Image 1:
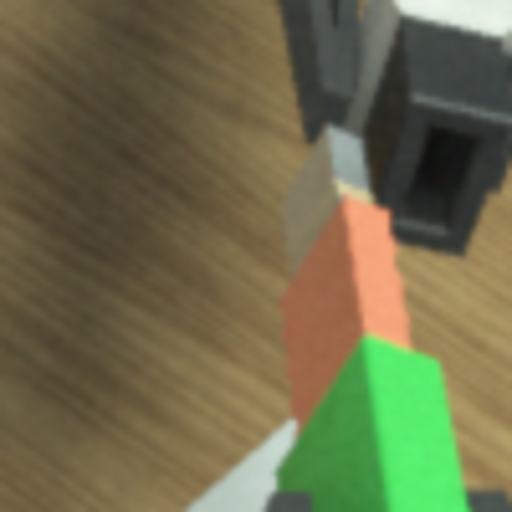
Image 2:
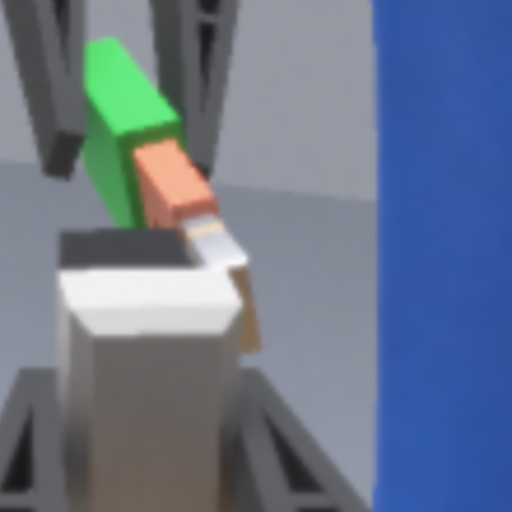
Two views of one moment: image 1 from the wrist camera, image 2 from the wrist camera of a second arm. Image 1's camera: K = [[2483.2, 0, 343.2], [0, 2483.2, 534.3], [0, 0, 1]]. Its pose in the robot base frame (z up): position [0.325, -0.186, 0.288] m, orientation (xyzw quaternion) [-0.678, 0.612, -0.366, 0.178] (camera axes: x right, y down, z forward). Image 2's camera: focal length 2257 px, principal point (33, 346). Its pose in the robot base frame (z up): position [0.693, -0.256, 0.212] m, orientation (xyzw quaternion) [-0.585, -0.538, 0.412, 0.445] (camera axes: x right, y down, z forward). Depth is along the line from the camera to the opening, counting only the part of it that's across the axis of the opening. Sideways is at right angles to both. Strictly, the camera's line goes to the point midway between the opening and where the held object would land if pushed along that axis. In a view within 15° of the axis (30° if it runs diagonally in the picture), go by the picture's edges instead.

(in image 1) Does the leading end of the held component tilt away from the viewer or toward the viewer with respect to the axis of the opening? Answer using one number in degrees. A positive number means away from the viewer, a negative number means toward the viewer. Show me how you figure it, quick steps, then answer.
If it were straight, the held component would be seen about 32° from end-on
It's seen about 33° from end-on
Its back end leans 33 - 32 = 1° away from the viewer, so its leading end points toward the viewer
Final answer: -1
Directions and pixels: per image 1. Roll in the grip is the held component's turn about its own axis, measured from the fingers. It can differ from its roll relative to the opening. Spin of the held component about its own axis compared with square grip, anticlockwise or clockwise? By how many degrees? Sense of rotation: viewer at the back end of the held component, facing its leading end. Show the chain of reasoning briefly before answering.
Across its leading end, its midline runs from (304, 162) to (335, 174)
Square in the fingers, that would run from (302, 169) to (337, 168)
So it's rolled about 27° clockwise
Final answer: Clockwise, 27 degrees
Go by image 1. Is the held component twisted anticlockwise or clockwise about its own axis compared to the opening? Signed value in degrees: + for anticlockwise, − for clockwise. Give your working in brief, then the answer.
Across its leading end, its midline runs from (304, 162) to (335, 174)
Matched to the opening, that would run from (303, 165) to (337, 171)
So it's rolled about 12° clockwise
Final answer: -12
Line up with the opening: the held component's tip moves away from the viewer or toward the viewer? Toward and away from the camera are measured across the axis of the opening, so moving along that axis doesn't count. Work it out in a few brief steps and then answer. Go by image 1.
Image 1: leading end at (320, 168), opening at (438, 180)
Image 2: leading end at (237, 309), opening at (114, 313)
Let g be the gap along the axis, d the offset away from image 1's camera, and s the offset to the right in image 1
s ≈ -10.4 mm
In image 1 it looks -2.4 mm out along the axis: 0.54 g + 0.84 d + 0.04 s = -2.4
In image 2 it looks -3.3 mm out along the axis: 0.34 g - 0.71 d + 0.61 s = -3.3
Solving: g = 1.7 mm, d = -3.5 mm
Final answer: Away
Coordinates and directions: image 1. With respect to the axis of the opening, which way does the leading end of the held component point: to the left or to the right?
Left
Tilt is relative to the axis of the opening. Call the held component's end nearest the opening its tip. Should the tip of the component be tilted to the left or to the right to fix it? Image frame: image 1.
The tip should be tilted to the right.
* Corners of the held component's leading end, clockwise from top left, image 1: (326, 125), (357, 138), (313, 210), (283, 198)
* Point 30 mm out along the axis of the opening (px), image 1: (463, 380)
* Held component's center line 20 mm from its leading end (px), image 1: (339, 300)
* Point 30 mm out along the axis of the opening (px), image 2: (79, 215)
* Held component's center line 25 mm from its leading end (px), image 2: (182, 228)
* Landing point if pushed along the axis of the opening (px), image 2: (240, 315)
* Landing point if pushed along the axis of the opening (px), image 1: (319, 158)
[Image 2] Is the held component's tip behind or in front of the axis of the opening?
Behind
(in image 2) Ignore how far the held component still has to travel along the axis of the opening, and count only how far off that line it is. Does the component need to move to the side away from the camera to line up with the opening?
No
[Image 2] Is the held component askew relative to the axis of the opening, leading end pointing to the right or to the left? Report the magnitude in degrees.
Right, 3 degrees
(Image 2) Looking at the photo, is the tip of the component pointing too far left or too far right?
It's pointing too far right.
